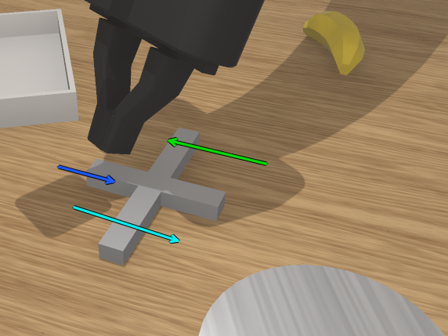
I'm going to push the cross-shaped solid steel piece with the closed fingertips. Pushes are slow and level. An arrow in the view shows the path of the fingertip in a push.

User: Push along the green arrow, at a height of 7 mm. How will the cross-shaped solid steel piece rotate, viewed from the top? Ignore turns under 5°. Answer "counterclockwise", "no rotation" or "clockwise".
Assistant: counterclockwise
